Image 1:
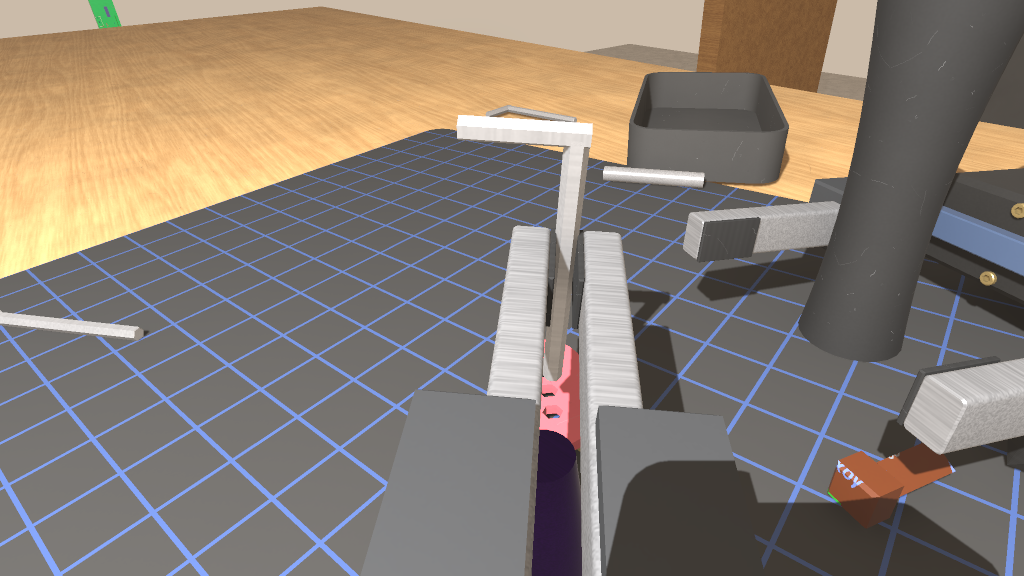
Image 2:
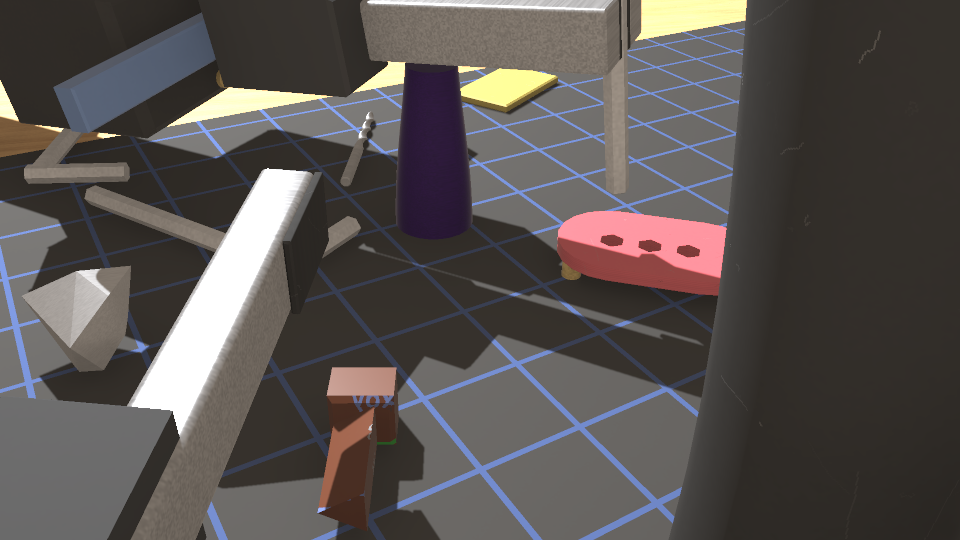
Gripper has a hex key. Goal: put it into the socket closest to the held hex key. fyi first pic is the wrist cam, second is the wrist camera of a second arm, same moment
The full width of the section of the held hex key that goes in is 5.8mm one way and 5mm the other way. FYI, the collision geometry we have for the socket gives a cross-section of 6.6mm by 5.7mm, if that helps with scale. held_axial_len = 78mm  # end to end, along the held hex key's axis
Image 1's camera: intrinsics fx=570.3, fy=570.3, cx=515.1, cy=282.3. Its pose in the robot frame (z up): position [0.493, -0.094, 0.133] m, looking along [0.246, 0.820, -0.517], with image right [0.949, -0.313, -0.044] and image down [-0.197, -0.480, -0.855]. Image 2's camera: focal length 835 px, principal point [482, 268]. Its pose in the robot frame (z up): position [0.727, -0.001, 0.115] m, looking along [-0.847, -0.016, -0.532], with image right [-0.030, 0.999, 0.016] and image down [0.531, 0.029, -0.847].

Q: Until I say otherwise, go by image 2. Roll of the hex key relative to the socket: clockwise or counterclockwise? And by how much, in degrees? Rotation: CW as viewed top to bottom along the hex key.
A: 10 deg clockwise

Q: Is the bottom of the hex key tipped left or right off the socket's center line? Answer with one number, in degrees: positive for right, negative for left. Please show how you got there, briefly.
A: Bottom at [617, 189]
20 mm back along its center line: [616, 115]
If it were straight, that would be at [626, 114]
The difference has a component of 9.8 px left
At about 4.27 px/mm, that's 9.8 / 4.27 = 2.3 mm
Its top leans asin(2.3 / 20) = 7° that way, so its bottom points right
Answer: 7

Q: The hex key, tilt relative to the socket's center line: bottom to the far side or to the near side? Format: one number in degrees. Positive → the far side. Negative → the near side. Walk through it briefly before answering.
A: If it were straight, the hex key would be seen about 64° from end-on
It's seen about 60° from end-on
Its top leans 64 - 60 = 4° to the near side, so its bottom points to the far side
Answer: 4

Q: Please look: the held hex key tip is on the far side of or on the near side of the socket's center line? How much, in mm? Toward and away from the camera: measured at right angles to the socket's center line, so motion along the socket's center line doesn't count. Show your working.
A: Image 2: bottom at [617, 189], socket at [611, 240]
Image 1: bottom at [551, 375], socket at [552, 411]
Let g be the gap along the axis, d the offset away from image 2's camera, and s the offset to the right in image 2
s ≈ 0.0 mm
In image 2 it looks 12.7 mm out along the axis: 0.87 g + 0.49 d = 12.7
In image 1 it looks -0.1 mm across the axis (right is positive): -0.98 d - 0.21 s = -0.1
Solving: g = 14.5 mm, d = 0.1 mm
Answer: 0.1 mm to the far side
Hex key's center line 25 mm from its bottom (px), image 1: [558, 310]
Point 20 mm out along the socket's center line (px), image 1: [552, 361]
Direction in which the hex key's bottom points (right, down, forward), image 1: [-0.04, 0.80, 0.60]
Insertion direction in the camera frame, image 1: [0.04, 0.86, 0.52]
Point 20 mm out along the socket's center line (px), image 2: [619, 170]
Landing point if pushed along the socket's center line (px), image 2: [611, 240]
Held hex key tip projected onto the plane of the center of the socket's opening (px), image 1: [552, 411]
